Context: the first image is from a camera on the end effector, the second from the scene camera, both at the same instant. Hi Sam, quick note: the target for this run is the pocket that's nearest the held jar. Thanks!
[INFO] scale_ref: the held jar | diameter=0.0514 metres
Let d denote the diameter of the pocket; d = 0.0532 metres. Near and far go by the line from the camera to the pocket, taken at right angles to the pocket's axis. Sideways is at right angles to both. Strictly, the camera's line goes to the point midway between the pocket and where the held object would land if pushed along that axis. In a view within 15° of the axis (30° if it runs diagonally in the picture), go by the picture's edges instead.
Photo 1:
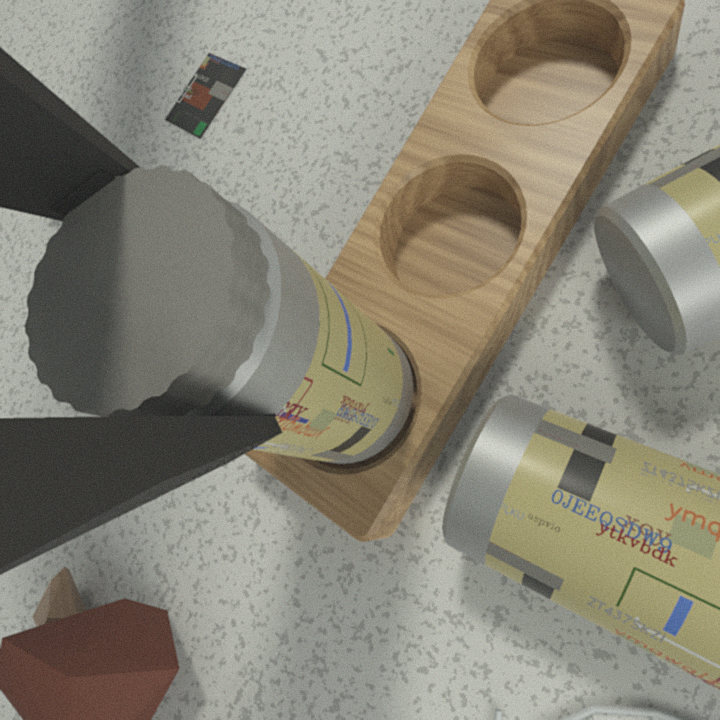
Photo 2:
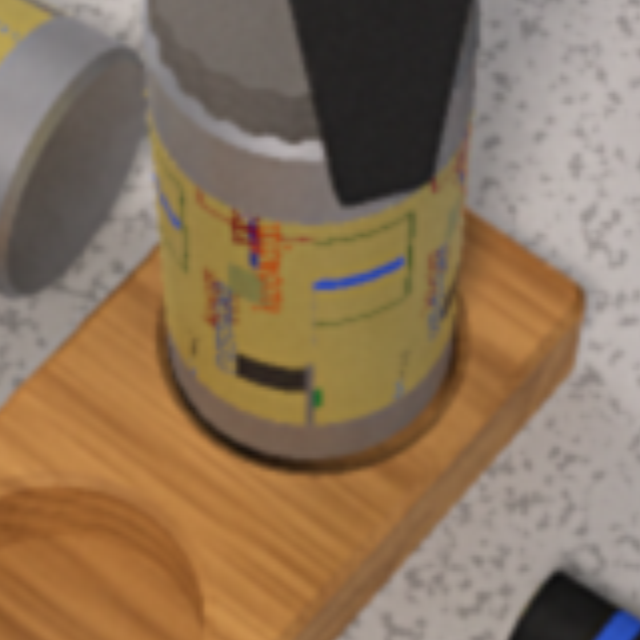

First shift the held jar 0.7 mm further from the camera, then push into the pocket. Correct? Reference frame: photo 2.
Yes. It's already straight, so go ahead.
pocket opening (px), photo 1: x=345, y=394
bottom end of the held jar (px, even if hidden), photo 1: x=346, y=392
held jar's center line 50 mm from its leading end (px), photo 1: x=279, y=360
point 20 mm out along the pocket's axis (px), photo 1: x=322, y=384
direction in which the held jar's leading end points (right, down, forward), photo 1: [0.36, 0.24, 0.90]
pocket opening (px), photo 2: x=313, y=335
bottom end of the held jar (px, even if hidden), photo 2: x=310, y=337
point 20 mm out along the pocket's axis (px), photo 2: x=314, y=276
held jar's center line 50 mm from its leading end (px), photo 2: x=310, y=183
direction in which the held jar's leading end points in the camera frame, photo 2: [0.00, 0.40, 0.92]
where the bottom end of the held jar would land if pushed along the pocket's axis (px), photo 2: x=310, y=338
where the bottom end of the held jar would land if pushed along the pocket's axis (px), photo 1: x=346, y=392
